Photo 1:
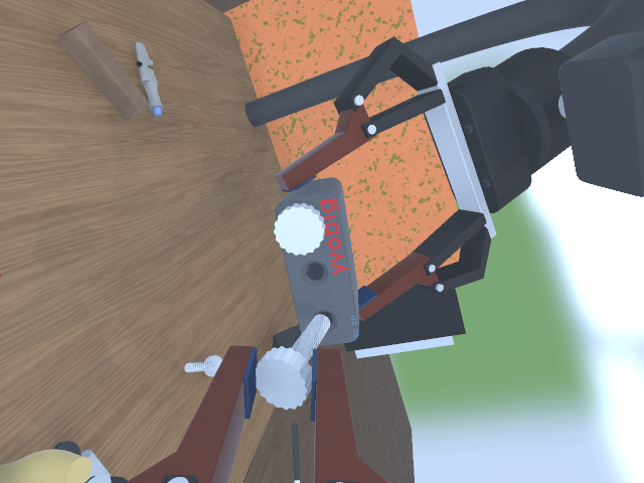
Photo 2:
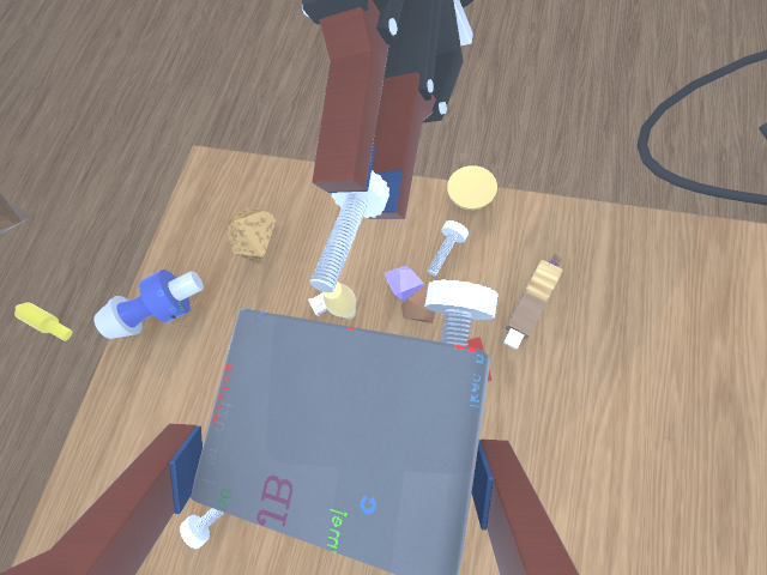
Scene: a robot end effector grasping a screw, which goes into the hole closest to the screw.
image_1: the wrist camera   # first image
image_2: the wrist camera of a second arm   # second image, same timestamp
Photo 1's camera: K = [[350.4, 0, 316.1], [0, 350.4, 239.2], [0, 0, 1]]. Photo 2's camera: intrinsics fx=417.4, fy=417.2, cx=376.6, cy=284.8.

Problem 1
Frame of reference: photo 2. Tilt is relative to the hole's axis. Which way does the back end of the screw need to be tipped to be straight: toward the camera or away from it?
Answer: The back end needs to be tipped toward the camera.

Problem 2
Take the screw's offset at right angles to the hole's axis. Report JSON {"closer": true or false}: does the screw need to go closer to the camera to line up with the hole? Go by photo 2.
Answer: {"closer": false}

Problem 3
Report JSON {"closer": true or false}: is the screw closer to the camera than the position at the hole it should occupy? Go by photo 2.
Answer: {"closer": true}

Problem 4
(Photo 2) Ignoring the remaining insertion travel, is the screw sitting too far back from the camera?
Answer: No.

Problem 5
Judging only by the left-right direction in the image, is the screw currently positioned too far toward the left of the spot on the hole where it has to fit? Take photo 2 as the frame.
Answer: No

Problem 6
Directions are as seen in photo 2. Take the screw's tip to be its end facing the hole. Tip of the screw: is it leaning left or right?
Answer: Left.

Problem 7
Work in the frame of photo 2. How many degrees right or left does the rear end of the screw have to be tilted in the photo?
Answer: 9° left.

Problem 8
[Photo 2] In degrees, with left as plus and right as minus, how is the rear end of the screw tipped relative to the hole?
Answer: -9°
